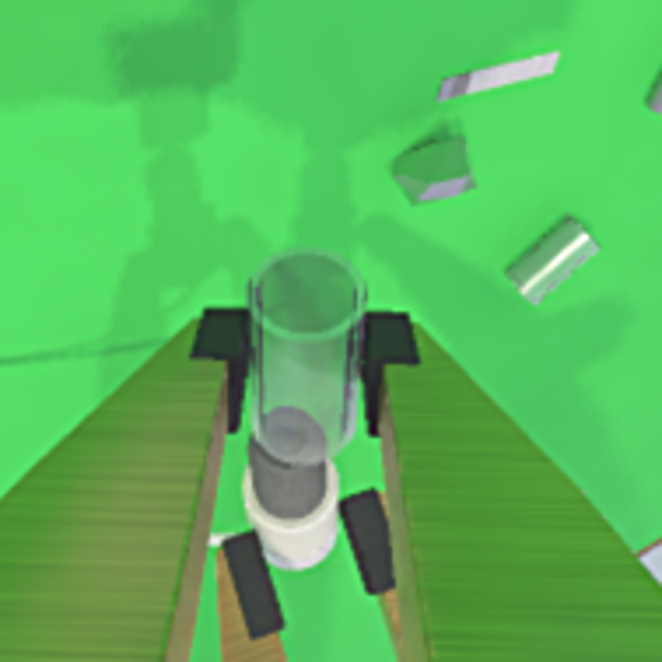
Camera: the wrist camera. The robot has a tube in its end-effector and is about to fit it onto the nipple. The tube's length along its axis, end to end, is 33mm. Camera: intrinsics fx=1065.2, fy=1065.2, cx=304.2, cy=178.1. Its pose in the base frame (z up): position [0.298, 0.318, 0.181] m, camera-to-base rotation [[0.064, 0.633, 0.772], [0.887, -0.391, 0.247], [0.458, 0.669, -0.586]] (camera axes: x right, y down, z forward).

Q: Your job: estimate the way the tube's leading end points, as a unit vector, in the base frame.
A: [0.99, -0.11, 0.05]

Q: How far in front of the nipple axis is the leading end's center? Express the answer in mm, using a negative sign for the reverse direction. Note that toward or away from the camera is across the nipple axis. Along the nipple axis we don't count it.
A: -1

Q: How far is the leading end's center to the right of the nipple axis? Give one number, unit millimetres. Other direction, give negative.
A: +3

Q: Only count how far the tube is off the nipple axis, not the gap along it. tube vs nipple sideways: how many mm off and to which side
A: 3 mm, right

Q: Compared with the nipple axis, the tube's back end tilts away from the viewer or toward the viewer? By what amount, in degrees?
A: away, 11°

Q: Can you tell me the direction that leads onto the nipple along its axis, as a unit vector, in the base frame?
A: [0.99, 0.00, -0.11]

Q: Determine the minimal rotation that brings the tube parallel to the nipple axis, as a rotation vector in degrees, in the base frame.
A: [1, 9, 7]

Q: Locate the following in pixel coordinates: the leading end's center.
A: (303, 418)

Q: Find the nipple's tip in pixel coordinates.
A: (286, 436)

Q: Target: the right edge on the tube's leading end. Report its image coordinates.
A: (355, 416)

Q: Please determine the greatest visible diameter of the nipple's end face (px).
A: 65 px

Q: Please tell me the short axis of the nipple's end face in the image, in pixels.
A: 62 px

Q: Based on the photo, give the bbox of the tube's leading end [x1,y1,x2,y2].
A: [251, 374, 355, 465]

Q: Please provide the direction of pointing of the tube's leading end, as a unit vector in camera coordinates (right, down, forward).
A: [-0.02, 0.71, 0.71]

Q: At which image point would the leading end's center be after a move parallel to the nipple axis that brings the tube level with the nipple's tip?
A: (304, 431)

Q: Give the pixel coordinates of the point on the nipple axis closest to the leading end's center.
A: (285, 423)
